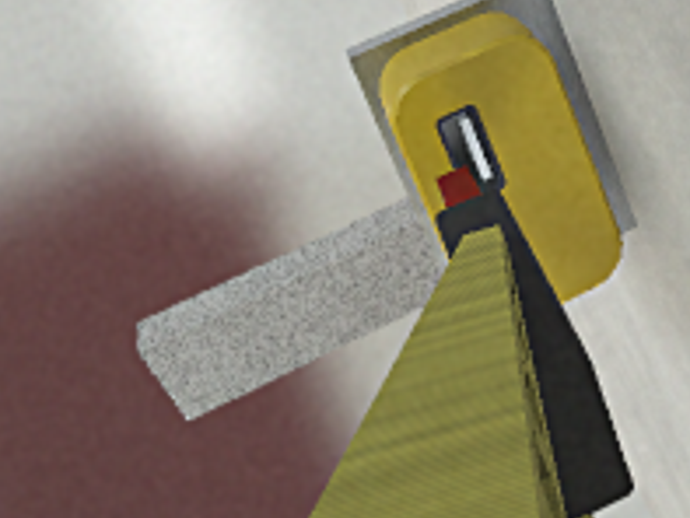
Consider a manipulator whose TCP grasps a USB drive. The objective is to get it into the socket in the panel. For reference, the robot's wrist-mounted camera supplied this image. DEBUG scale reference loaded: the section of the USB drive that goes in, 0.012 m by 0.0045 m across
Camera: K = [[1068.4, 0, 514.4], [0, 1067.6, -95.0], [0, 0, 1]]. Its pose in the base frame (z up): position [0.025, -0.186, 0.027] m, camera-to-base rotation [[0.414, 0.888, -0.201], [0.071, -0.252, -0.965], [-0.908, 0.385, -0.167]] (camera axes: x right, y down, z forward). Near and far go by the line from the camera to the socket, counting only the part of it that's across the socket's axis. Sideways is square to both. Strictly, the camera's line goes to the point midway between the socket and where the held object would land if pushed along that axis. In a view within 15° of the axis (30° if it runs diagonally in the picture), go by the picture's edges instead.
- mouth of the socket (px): (471, 154)
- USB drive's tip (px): (464, 209)
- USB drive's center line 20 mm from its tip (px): (502, 291)
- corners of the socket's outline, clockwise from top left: (439, 123), (471, 109), (501, 184), (471, 198)
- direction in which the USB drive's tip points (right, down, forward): [-0.26, -0.20, 0.95]
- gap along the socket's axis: 9.5 mm
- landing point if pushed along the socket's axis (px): (451, 180)
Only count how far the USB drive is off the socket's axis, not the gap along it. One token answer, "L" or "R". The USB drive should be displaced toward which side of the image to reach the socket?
R
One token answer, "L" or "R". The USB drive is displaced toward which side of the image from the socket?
L
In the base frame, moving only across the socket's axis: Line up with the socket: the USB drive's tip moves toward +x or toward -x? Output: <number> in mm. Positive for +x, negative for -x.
-2.2
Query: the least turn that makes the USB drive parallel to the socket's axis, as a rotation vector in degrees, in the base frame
[0, 0, 3]
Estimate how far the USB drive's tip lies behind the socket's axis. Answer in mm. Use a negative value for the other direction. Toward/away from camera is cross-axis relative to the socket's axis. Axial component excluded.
2.2
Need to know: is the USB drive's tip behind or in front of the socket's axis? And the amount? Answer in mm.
behind, 2.2 mm
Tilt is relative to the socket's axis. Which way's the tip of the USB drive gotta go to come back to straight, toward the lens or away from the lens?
Away
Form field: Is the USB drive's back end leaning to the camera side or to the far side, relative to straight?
The back end leans 3° to the far side.
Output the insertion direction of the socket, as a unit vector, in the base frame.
[-0.42, -0.91, 0.00]
